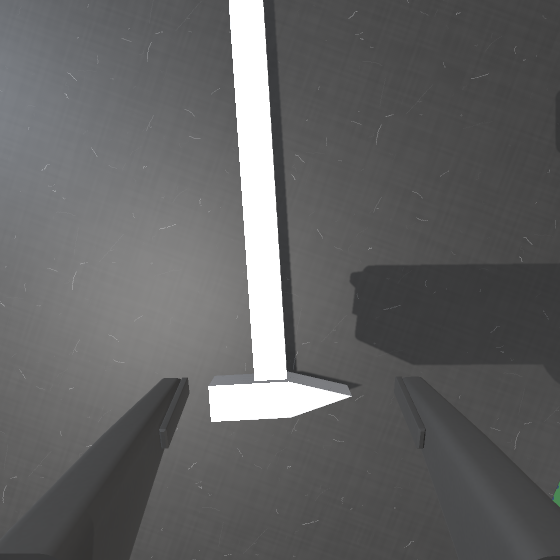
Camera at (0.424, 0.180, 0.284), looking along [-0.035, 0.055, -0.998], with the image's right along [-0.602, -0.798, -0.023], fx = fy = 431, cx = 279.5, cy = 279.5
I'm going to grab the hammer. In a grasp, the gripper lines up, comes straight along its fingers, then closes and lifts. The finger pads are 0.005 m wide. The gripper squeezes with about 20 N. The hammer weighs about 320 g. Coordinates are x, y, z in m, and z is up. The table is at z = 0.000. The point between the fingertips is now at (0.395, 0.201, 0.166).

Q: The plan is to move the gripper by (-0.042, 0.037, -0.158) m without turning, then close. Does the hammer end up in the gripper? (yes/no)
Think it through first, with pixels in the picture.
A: Open fingertips: (240, 394) and (327, 394)
Their height above the table: 0.008 m
Way in: a finger hits the hammer at (237, 411).
Answer: no
